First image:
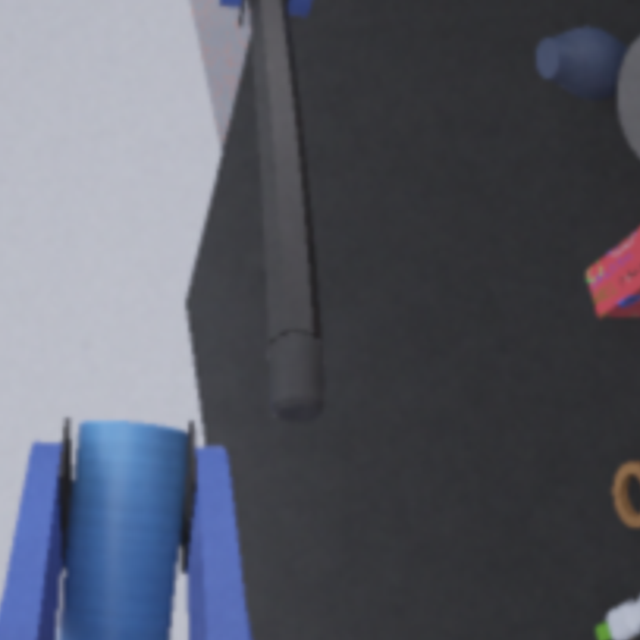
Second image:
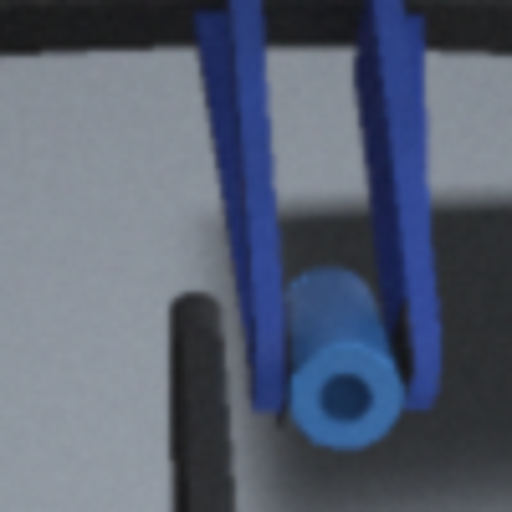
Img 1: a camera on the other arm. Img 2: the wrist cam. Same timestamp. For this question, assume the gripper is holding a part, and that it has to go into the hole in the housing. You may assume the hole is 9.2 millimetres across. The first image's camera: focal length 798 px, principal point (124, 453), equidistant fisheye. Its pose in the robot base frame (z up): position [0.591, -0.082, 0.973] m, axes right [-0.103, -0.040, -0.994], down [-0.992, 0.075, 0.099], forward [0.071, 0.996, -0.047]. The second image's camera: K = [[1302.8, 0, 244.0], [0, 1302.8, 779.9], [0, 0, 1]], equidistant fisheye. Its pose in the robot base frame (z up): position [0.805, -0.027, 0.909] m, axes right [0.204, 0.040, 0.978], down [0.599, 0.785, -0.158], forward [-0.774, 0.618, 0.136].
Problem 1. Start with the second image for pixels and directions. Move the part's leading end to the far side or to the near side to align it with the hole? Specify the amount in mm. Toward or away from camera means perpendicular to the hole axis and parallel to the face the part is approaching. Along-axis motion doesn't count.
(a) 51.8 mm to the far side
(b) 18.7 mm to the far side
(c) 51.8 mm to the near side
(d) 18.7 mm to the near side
b

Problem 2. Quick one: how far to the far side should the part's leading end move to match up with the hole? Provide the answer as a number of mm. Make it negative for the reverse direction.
18.7

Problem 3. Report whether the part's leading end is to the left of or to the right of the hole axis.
Left

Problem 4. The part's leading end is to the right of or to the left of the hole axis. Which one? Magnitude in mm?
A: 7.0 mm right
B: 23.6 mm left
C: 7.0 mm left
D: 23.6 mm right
B

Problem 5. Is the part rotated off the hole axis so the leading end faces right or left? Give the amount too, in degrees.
1° left

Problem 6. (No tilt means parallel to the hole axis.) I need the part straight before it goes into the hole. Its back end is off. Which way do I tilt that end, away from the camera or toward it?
Toward the camera.

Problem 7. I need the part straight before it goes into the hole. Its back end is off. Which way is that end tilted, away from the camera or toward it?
Away from the camera.

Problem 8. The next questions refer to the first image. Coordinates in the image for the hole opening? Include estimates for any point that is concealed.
(134, 428)

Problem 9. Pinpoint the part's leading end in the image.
(298, 413)

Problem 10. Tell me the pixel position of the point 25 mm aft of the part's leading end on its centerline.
(291, 277)

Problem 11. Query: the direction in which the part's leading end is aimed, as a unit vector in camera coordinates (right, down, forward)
[-0.05, 0.94, -0.34]

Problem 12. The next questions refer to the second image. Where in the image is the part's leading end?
(195, 309)

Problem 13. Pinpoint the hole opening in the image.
(345, 398)

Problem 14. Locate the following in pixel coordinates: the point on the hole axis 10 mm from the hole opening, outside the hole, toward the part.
(350, 420)

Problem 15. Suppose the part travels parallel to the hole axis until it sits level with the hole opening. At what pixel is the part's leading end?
(195, 304)

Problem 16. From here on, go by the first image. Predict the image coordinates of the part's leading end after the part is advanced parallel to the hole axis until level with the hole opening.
(297, 431)
